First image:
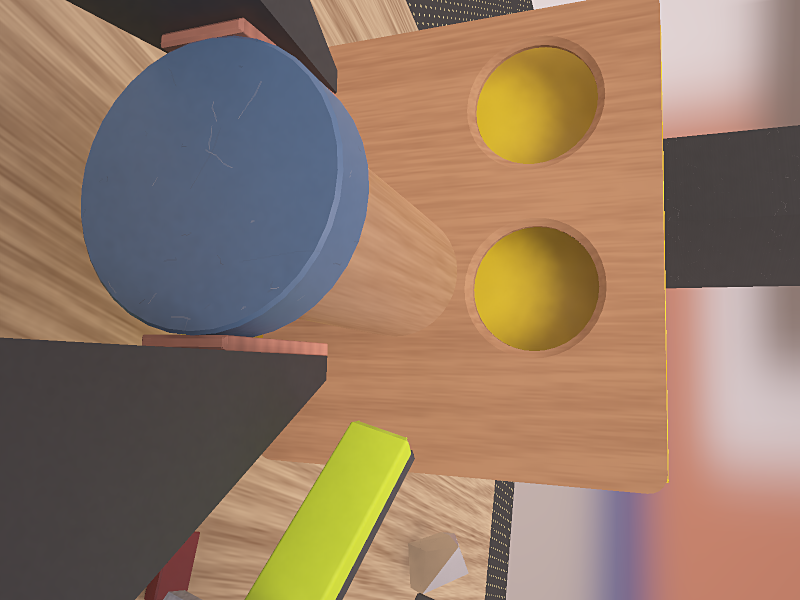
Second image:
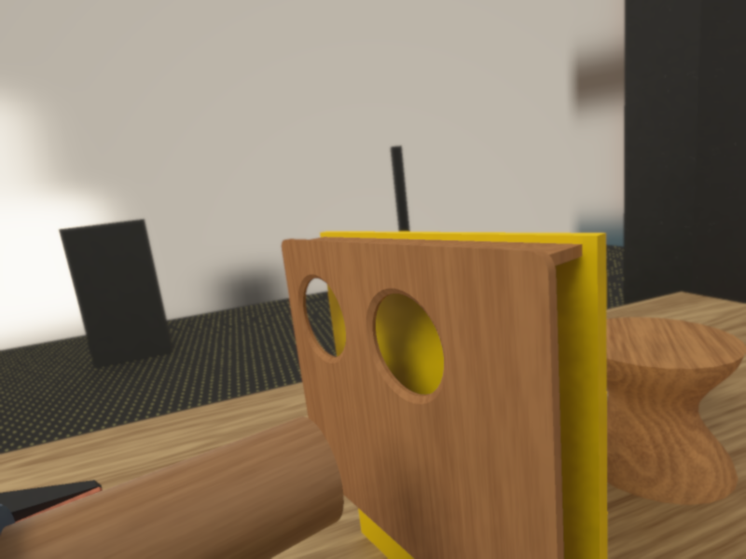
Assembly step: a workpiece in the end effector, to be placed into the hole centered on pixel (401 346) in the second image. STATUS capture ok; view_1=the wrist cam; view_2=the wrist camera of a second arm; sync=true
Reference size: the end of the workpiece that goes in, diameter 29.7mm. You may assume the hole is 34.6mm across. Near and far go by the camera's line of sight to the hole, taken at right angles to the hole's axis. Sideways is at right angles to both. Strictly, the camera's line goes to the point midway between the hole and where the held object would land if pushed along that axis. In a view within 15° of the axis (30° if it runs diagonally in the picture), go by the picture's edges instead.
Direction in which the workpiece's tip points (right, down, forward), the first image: [0.32, 0.12, 0.94]
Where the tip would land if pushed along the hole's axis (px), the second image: (410, 417)
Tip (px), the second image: (315, 468)
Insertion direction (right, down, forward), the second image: [0.79, -0.21, 0.57]
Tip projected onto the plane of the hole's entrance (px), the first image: (444, 291)
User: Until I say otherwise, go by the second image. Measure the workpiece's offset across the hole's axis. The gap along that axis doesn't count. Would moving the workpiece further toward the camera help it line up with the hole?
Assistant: Yes
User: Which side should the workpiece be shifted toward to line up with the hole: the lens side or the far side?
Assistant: the lens side
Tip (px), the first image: (395, 273)
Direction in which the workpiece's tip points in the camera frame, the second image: [0.81, -0.15, 0.57]
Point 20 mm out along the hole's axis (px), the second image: (350, 366)
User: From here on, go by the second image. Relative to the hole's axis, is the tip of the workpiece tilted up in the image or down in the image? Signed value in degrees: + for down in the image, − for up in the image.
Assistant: +3.3
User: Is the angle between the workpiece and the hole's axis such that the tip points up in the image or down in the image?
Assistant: Down
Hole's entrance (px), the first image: (532, 287)
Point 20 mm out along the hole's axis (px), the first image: (517, 277)
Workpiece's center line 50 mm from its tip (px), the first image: (296, 226)
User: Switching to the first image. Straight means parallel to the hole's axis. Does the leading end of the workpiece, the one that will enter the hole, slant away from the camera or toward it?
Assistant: away
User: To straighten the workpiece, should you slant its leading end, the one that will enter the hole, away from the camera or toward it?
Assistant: toward
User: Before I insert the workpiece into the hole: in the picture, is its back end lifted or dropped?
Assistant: Lifted
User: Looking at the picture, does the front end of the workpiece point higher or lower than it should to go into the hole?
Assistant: lower
